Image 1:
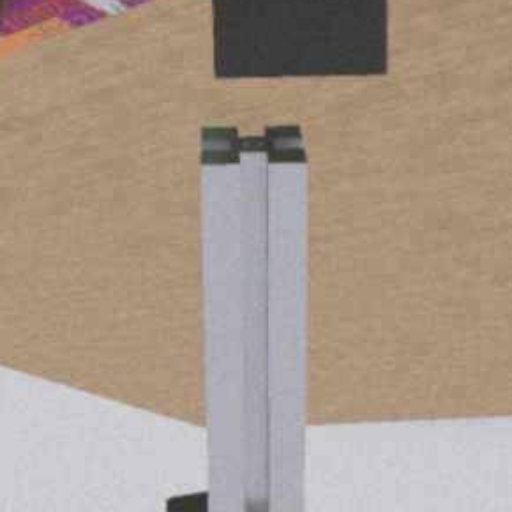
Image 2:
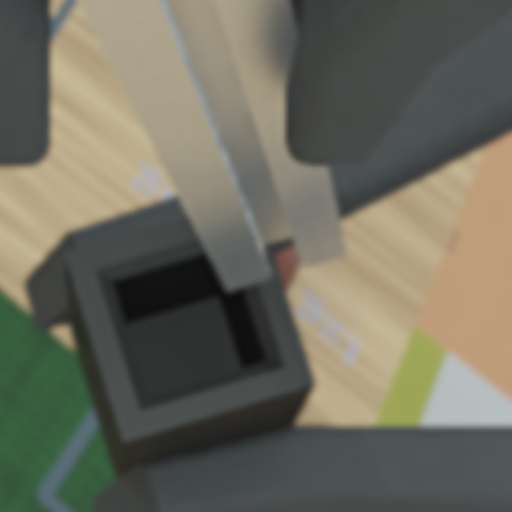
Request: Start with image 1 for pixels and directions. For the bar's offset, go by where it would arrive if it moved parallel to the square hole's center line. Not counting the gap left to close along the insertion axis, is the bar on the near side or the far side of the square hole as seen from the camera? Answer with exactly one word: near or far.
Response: near
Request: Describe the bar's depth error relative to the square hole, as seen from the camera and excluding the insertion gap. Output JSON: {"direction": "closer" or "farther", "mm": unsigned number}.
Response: {"direction": "closer", "mm": 8.1}
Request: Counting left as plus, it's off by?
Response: 4.7 mm
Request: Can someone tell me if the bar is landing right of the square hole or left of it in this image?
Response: It's landing left of it.
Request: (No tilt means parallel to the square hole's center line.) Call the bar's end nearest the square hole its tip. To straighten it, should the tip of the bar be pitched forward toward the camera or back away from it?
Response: The tip should be pitched back away from the camera.
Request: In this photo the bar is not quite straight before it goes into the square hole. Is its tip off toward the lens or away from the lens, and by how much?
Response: Toward the lens, 9°
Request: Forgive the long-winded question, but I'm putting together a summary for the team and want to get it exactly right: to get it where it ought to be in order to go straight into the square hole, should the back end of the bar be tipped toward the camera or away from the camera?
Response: Toward
